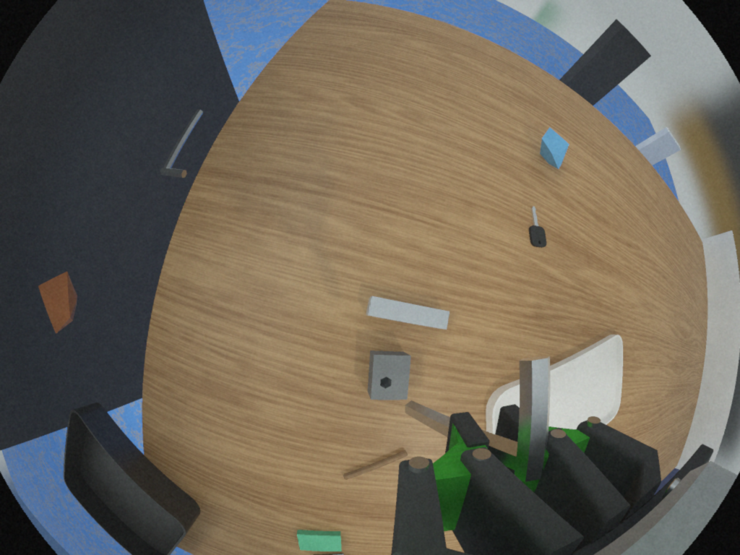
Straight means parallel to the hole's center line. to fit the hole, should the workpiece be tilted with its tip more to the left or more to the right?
right
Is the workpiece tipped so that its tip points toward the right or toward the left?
Its tip points toward the left.
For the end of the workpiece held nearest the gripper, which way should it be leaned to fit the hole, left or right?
left
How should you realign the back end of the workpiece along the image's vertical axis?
Tilt it down
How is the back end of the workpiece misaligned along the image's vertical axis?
Tilted up
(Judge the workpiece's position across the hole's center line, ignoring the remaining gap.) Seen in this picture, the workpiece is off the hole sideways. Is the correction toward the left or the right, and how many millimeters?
Toward the left, 3.6 mm
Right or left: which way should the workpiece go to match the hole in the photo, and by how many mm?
Left, 3.6 mm
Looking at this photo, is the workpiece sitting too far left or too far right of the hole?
It's sitting too far right.
